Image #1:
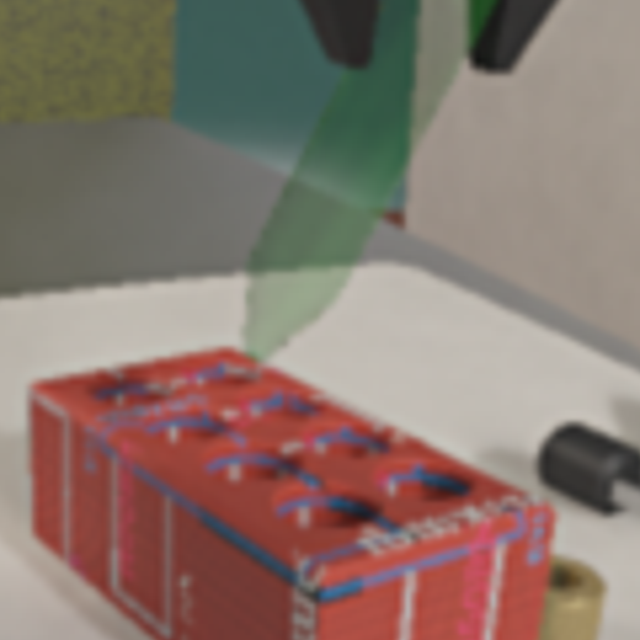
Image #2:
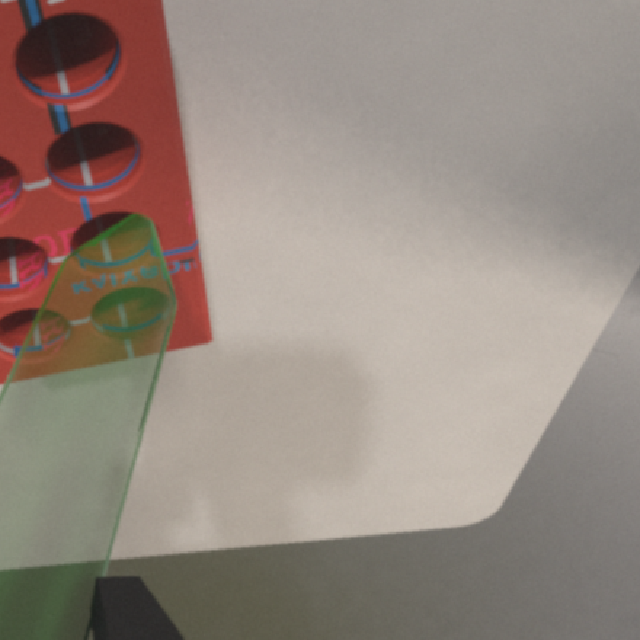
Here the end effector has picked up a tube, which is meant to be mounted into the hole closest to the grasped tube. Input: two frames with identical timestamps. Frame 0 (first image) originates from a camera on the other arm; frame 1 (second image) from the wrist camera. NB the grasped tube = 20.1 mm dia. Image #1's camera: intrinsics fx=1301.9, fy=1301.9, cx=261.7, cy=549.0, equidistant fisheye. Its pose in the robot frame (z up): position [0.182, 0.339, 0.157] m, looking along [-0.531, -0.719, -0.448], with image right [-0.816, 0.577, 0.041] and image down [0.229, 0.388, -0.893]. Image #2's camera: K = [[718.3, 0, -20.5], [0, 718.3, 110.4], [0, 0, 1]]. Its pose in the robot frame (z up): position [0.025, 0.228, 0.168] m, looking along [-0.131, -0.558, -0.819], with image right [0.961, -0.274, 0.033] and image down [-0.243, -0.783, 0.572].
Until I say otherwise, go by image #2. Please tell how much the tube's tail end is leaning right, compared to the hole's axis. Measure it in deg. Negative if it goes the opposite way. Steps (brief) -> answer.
Tip at (140,224)
50 mm back along its center line: (53,462)
If it were straight, that would be at (224,497)
The difference has a component of 156.2 px left
At about 7.71 px/mm, that's 156.2 / 7.71 = 20.3 mm
Its tail end leans asin(20.3 / 50) = 24° that way, so its tip points right
Final answer: -24
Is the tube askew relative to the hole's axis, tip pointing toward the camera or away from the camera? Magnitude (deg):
Away, 9 degrees
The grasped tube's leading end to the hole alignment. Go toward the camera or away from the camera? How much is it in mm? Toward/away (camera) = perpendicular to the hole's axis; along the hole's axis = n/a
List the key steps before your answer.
Image #2: tip at (140,224), hole at (94,163)
Image #1: tip at (252,357), hole at (253,460)
Let g be the gap along the axis, d the offset away from image #2's camera, and s the offset to the right in image #2
s ≈ 5.7 mm
In image #2 it looks 12.8 mm out along the axis: 0.65 g + 0.76 d - 0.02 s = 12.8
In image #1 it looks 21.5 mm out along the axis: 0.92 g + 0.31 d - 0.24 s = 21.5
Solving: g = 26.9 mm, d = -6.0 mm
Final answer: Away, 6.0 mm
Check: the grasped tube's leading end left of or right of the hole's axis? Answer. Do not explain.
Right
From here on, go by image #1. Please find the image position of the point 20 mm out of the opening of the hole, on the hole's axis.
(256,375)
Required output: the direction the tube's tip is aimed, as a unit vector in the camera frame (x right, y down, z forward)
[-0.45, 0.85, 0.28]
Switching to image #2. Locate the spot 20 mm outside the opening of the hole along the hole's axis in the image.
(110,227)
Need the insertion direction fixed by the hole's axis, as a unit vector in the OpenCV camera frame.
[-0.03, -0.57, 0.82]
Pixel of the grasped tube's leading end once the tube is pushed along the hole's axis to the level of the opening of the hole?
(113,137)
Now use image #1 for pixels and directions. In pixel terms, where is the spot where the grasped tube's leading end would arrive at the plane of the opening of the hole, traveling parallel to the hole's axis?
(248,474)
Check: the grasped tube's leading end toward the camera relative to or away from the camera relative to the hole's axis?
Toward
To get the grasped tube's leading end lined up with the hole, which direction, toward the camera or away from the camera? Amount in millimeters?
Away, 8.0 mm
